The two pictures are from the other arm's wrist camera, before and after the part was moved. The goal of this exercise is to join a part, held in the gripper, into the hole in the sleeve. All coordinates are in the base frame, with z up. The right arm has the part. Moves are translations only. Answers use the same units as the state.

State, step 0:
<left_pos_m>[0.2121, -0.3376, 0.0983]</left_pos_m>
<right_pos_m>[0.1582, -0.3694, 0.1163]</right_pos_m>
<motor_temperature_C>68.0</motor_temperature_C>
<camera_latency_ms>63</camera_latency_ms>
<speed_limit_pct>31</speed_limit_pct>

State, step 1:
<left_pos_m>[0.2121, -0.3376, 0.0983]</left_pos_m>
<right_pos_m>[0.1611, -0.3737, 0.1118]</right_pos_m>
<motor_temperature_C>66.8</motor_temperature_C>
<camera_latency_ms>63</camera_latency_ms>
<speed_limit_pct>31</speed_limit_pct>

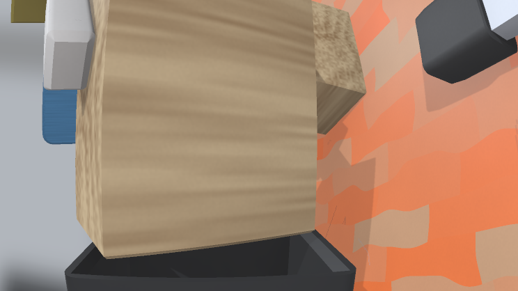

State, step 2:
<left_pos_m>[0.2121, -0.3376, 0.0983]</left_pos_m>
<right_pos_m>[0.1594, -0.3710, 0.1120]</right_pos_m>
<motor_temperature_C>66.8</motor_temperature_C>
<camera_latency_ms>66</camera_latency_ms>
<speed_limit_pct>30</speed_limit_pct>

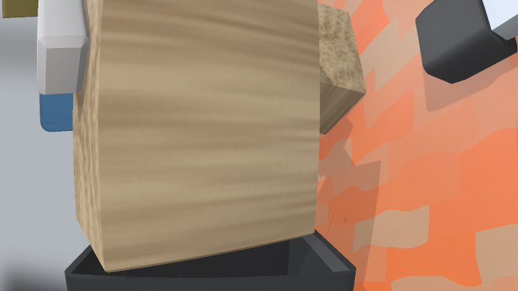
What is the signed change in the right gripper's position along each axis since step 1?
[-0.0017, 0.0027, 0.0002]
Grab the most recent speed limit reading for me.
30%
